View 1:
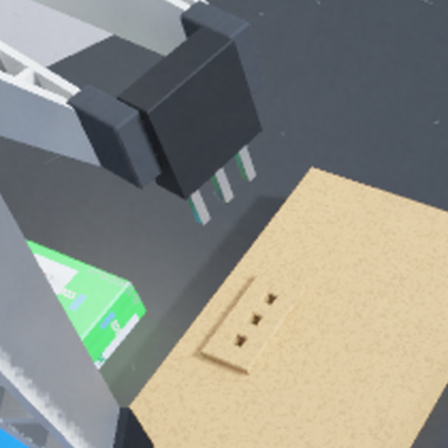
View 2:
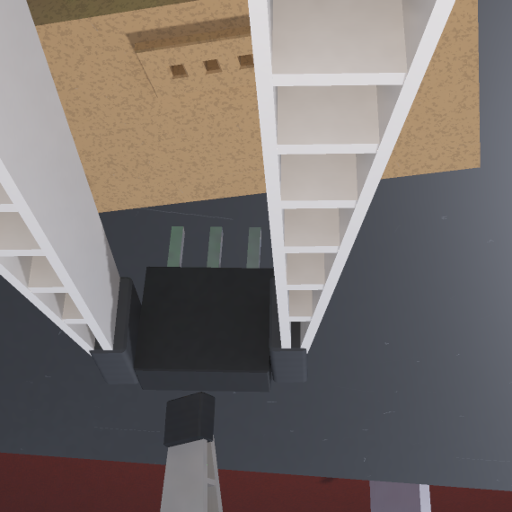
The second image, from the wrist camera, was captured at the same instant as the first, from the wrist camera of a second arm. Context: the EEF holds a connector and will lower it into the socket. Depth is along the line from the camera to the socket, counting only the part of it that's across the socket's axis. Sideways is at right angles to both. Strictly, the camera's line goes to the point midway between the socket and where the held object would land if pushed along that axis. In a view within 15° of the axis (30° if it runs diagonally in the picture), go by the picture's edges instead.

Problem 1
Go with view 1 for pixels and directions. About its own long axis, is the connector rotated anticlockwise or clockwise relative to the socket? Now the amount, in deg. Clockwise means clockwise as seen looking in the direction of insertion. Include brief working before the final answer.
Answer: Across its tip, its midline runs from x=199, y=223 to x=252, y=173
Matched to the socket, that would run from x=205, y=225 to x=247, y=171
So it's rolled about 10° clockwise
So: 10° clockwise
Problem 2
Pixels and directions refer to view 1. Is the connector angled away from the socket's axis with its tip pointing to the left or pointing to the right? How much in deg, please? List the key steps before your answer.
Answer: Tip at x=226, y=198
30 mm back along its center line: x=183, y=87
If it were straight, that would be at x=189, y=87
The difference has a component of 6.2 px to the left
At about 4.96 px/mm, that's 6.2 / 4.96 = 1.2 mm
Its rear end leans asin(1.2 / 30) = 2° that way, so its tip points to the right
So: 2° right
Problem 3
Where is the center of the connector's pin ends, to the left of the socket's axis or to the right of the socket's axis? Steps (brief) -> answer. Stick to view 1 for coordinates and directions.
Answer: Tip at x=226, y=198, socket at x=253, y=318
Gap along the axis ≈ 43.0 mm
Pushed straight in, it lands at x=265, y=315
Its miss has a component of 12.1 px to the right
Scale that way ≈ 3.65 px/mm
Offset = 12.1 / 3.65 = 3.3 mm
So: right
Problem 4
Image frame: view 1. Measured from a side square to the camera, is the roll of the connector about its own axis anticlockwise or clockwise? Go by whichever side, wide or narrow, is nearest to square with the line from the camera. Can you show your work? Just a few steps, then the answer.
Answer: Across its tip, its midline runs from x=199, y=223 to x=252, y=173
Square to the camera, that would run from x=188, y=211 to x=263, y=185
So it's rolled about 32° anticlockwise
So: anticlockwise
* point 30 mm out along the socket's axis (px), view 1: x=226, y=241
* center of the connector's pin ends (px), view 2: x=216, y=230
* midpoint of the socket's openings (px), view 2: x=211, y=66
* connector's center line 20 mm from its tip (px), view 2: x=209, y=313
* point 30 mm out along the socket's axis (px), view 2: x=205, y=173
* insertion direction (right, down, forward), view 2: [-0.01, -0.90, 0.44]
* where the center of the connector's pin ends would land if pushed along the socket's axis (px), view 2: x=224, y=72
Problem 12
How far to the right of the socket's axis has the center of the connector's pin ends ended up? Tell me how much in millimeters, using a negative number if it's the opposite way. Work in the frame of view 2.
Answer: 2.9
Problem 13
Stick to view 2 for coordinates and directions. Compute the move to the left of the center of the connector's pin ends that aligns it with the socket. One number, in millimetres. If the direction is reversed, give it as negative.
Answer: 2.9
